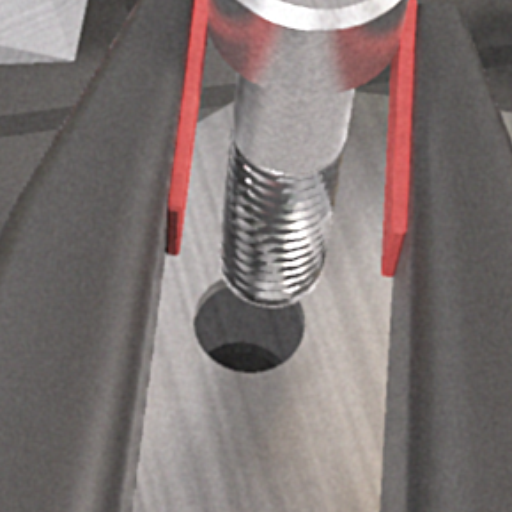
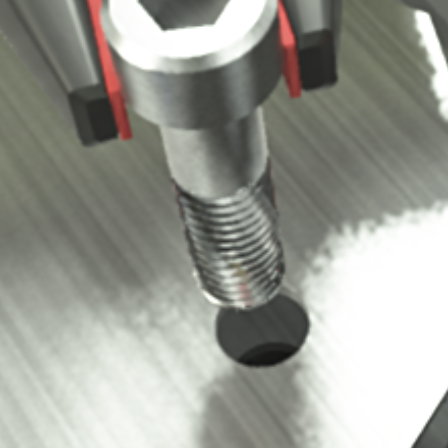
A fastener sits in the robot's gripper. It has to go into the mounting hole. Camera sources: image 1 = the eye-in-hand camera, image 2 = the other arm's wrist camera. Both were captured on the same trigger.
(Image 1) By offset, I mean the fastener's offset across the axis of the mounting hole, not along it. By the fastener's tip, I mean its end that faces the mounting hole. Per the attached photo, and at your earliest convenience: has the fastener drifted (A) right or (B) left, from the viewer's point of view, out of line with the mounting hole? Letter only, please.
A

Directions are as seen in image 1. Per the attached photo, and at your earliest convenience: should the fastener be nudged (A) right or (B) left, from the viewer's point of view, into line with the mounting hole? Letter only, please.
B
